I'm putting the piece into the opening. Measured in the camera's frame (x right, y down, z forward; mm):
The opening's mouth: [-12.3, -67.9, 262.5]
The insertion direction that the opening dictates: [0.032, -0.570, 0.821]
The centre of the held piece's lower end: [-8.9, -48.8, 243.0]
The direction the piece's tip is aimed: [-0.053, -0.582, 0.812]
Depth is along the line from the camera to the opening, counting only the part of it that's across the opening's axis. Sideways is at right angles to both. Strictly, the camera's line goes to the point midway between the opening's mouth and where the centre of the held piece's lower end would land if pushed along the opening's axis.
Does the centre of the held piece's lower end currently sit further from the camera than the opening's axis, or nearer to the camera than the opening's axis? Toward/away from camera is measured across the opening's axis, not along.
Further
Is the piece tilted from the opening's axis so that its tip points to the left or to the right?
Left
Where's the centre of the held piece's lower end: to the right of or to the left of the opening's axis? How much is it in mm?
5.0 mm right
